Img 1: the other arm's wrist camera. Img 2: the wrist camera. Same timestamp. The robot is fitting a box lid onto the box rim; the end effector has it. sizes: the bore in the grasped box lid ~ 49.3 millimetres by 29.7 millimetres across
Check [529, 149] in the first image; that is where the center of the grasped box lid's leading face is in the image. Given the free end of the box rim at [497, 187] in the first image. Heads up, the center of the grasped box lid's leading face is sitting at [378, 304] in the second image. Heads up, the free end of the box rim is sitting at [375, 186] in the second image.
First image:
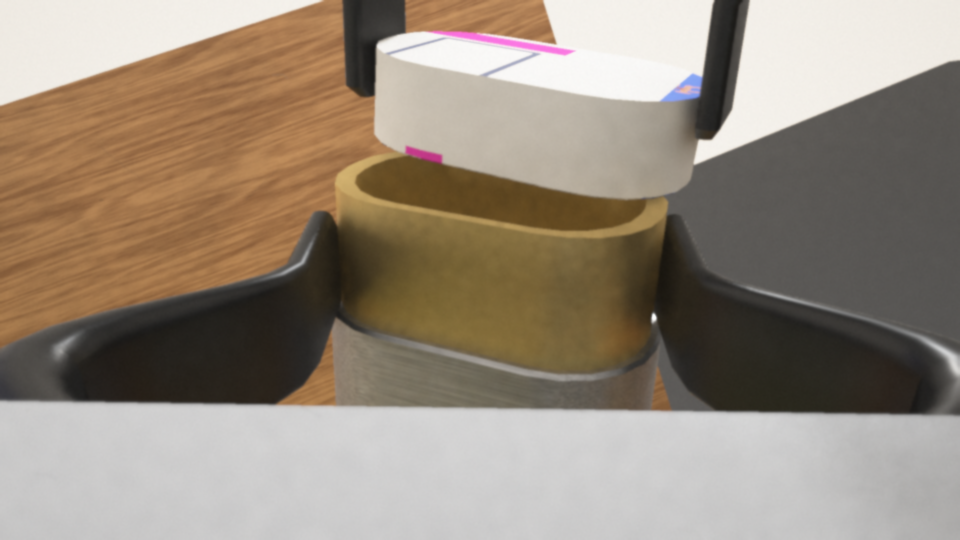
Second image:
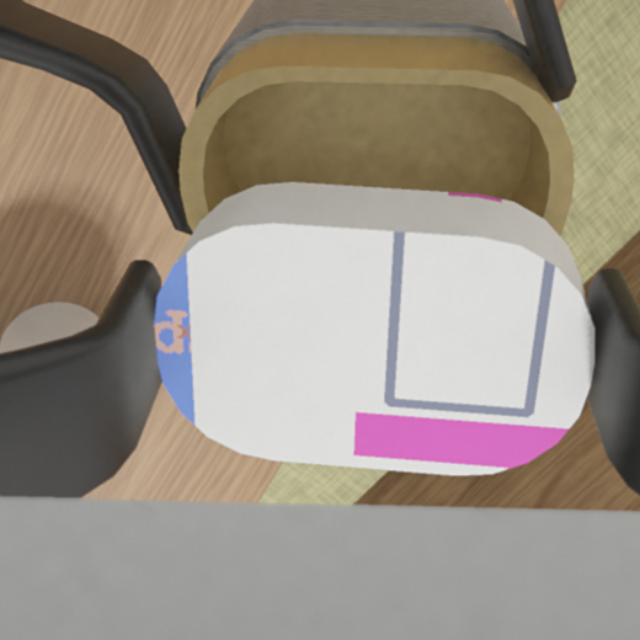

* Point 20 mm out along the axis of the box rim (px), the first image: [503, 46]
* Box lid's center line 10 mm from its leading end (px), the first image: [536, 87]
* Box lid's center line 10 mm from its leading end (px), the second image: [373, 340]
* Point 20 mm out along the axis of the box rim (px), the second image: [374, 250]
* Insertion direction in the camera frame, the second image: [0.02, -0.47, 0.88]
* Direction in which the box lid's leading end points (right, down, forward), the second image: [0.09, -0.47, 0.88]
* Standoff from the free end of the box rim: 0.0018 m
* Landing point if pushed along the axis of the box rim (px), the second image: [378, 298]
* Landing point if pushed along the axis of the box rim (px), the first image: [528, 159]
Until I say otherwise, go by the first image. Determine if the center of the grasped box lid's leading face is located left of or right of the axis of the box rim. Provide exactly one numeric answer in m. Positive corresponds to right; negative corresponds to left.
0.0046
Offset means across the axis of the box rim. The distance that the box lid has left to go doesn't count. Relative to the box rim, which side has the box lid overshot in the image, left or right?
Right
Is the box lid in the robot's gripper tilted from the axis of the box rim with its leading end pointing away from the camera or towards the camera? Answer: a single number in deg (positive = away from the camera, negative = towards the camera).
1
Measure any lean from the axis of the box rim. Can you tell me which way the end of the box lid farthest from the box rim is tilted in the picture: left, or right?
Right
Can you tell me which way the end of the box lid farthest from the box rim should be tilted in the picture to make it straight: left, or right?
Left
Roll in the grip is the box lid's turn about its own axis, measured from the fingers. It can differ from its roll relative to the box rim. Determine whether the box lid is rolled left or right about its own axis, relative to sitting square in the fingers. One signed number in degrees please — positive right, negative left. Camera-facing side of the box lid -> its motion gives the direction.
-2
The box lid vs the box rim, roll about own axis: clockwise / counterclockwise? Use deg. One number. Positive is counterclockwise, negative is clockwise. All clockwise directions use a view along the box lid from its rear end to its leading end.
-1
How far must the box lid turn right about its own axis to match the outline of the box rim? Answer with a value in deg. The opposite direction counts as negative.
1
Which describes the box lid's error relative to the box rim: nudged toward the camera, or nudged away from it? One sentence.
It's nudged away from the camera.
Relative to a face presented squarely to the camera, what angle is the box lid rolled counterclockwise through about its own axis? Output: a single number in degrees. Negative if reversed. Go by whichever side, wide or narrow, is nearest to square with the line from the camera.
-19
